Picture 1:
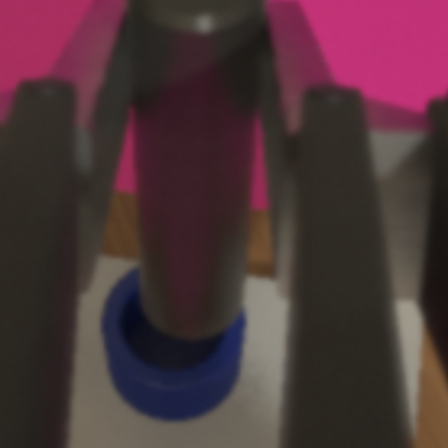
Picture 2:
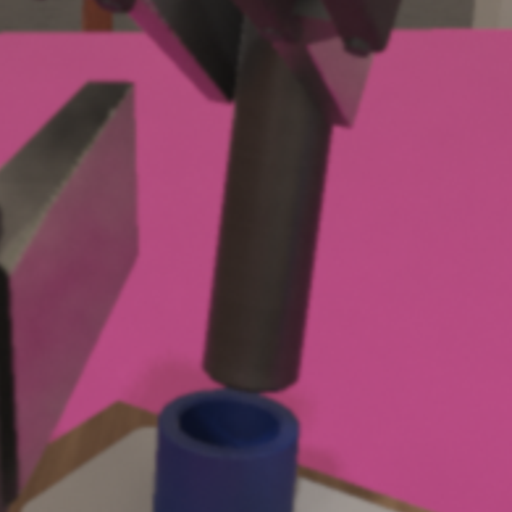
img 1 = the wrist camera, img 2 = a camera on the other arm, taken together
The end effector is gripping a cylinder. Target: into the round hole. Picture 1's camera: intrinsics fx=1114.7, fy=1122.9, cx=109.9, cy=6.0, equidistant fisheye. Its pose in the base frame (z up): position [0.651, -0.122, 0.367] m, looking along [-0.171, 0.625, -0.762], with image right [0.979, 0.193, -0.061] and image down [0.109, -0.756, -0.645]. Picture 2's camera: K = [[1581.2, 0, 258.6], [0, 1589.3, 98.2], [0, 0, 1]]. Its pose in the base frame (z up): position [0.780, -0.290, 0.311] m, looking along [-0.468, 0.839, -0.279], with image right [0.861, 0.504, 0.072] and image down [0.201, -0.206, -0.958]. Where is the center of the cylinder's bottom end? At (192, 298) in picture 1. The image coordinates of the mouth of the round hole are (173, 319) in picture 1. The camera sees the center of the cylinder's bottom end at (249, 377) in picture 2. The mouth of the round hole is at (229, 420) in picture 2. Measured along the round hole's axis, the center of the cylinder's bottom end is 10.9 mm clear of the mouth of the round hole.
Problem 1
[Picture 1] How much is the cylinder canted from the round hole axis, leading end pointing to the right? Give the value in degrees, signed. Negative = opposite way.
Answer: -0.6
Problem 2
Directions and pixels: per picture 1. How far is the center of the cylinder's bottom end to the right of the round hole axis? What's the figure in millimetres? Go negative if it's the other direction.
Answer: 3.9
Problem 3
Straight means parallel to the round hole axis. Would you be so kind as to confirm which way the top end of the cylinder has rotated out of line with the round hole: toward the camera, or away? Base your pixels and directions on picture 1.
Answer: Away
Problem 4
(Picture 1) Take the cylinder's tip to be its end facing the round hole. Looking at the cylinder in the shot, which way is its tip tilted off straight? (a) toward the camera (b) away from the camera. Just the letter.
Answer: a
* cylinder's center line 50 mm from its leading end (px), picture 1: (194, 133)
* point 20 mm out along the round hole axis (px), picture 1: (172, 277)
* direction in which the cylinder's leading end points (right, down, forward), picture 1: [0.05, 0.73, 0.68]
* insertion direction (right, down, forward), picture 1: [0.06, 0.65, 0.76]
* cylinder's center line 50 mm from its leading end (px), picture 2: (280, 142)
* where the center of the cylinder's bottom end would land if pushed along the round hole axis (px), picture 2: (246, 425)
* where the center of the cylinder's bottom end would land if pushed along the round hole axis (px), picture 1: (192, 320)
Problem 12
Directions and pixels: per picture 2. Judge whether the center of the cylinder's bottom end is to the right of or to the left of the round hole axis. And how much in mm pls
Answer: right, 3.6 mm
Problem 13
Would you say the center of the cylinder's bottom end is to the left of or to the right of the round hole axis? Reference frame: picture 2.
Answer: right
